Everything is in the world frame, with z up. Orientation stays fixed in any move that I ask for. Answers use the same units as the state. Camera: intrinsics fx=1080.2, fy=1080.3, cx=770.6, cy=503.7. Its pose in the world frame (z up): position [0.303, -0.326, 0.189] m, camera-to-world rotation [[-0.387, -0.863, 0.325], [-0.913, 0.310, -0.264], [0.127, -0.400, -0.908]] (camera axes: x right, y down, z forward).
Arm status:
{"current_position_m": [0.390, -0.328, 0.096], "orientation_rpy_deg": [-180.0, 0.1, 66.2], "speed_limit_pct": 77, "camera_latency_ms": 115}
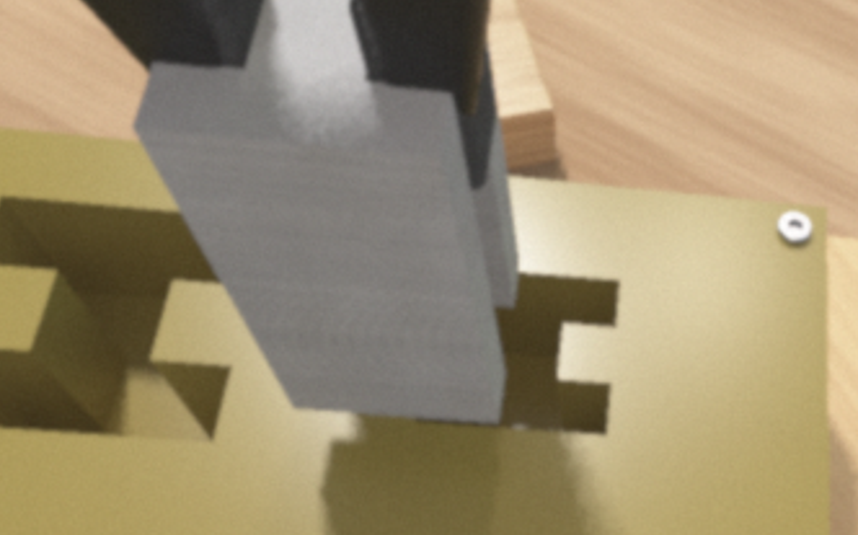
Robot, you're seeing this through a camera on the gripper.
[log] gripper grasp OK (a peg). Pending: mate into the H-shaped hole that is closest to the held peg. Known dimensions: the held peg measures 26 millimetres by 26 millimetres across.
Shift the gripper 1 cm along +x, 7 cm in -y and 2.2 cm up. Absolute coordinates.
[0.400, -0.398, 0.118]
